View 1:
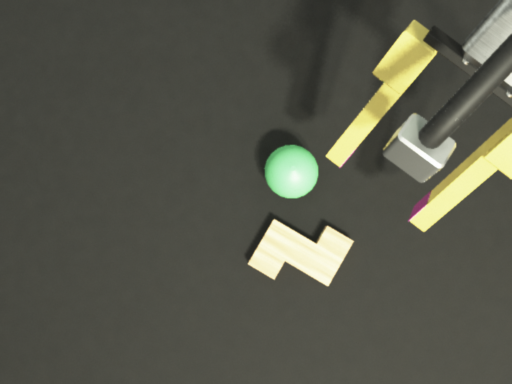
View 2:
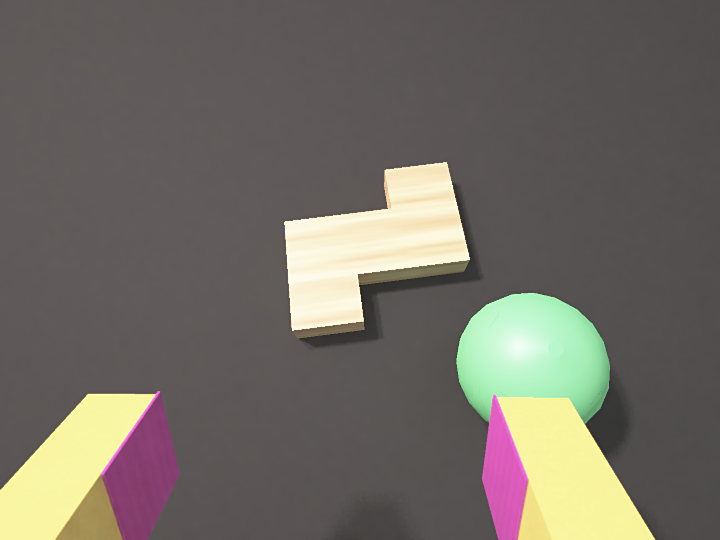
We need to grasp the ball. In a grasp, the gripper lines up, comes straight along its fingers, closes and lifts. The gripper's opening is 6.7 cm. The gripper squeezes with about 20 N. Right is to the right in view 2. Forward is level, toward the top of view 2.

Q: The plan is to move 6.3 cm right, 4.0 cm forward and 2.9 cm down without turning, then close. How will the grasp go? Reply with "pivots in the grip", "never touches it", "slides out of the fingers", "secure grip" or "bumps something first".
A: slides out of the fingers

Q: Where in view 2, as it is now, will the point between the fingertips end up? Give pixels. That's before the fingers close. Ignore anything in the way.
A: (548, 296)

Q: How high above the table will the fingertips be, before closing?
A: 4.9 cm

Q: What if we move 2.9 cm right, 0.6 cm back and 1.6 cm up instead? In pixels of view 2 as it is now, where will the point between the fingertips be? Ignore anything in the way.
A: (488, 472)

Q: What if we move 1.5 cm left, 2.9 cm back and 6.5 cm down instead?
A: (298, 535)

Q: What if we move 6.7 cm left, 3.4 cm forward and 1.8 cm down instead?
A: (100, 309)
